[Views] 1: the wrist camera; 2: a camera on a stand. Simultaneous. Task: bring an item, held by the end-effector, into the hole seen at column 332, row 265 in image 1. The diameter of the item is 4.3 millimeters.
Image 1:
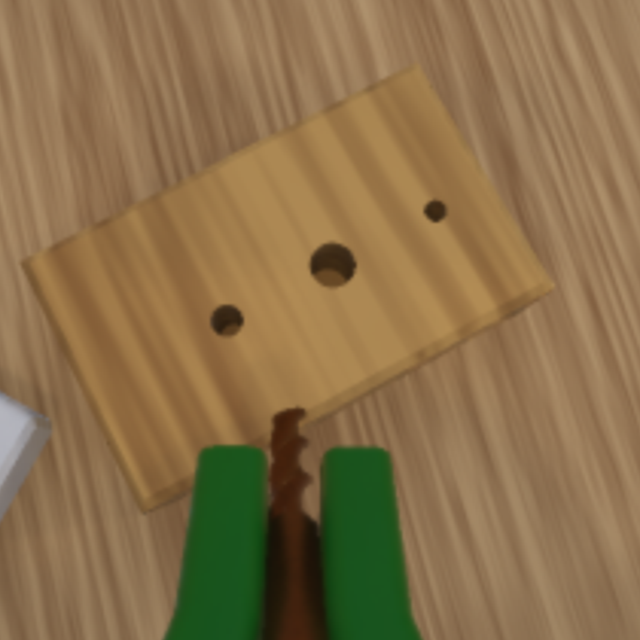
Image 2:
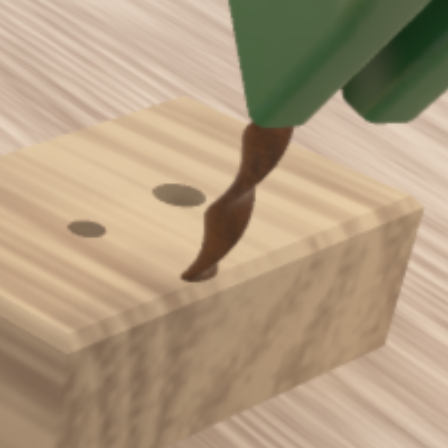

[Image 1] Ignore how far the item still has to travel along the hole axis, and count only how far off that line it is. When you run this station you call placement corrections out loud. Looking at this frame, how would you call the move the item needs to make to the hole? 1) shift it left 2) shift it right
2
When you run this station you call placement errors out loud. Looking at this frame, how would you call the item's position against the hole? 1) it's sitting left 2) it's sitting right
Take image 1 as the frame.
1
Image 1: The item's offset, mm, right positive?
-5 mm
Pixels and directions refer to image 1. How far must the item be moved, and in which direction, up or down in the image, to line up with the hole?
19 mm up
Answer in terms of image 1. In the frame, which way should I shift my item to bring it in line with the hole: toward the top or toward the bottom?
top
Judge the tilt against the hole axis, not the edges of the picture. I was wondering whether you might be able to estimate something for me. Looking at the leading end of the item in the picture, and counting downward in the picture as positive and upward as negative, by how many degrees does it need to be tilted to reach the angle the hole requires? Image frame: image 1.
+21°
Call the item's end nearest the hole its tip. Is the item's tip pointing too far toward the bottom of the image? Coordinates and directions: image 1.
No
